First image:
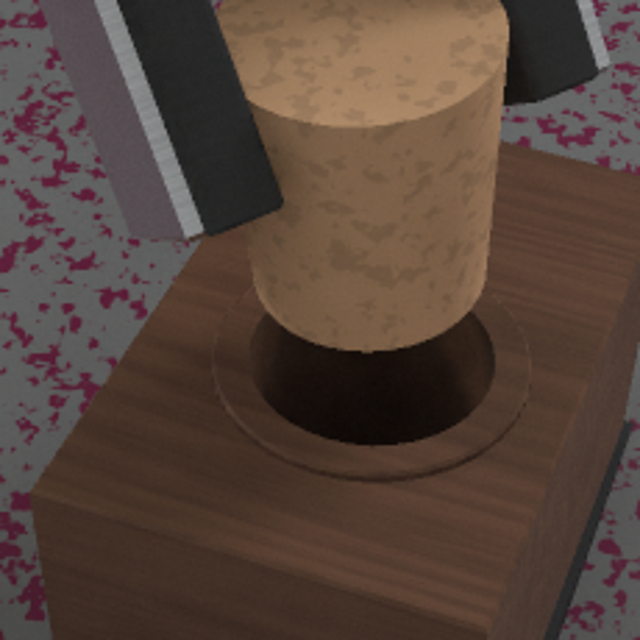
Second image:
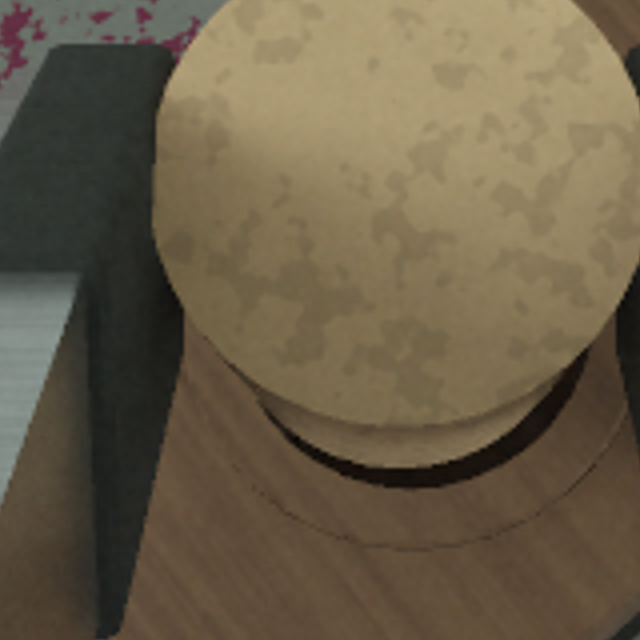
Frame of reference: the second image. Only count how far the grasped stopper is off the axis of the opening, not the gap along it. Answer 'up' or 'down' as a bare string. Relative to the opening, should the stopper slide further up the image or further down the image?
up
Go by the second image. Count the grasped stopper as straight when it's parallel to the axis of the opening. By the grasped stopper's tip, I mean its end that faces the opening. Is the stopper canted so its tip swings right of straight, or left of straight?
Left
